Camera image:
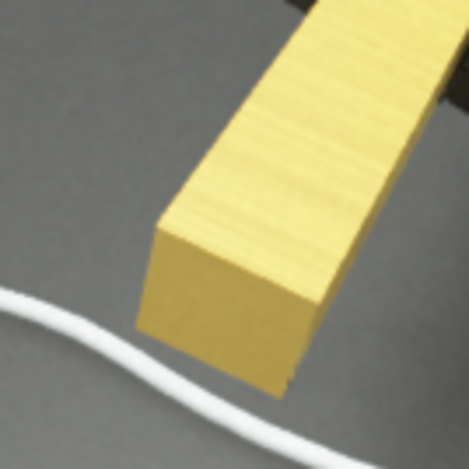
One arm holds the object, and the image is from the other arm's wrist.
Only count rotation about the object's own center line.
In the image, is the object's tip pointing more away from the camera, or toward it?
Toward

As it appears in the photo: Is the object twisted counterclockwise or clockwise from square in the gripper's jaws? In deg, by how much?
Counterclockwise, 9°
